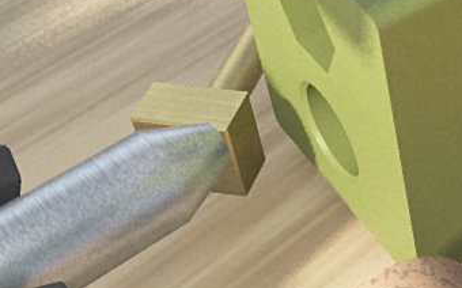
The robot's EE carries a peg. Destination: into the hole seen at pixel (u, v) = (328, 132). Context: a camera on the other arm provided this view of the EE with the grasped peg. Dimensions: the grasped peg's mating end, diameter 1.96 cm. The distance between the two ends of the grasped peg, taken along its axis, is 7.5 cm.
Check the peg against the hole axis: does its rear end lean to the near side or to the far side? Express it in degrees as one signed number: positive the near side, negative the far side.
4
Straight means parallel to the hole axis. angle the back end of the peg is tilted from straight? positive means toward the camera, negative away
+4°
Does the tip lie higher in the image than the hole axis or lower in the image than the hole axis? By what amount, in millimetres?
8.1 mm higher
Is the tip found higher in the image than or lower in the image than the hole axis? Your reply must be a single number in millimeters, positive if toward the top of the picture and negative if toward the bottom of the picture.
8.1
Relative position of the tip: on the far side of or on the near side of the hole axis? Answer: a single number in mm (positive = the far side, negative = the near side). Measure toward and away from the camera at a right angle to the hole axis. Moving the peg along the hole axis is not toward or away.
8.6
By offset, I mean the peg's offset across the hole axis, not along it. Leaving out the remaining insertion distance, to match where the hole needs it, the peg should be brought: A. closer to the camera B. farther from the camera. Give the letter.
A
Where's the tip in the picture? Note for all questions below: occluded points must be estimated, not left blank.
[218, 142]
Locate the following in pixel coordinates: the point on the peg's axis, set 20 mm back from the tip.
[118, 202]
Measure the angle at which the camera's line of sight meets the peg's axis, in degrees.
76
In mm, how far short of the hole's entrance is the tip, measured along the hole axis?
17.0 mm
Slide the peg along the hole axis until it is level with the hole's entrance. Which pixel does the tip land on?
[299, 100]
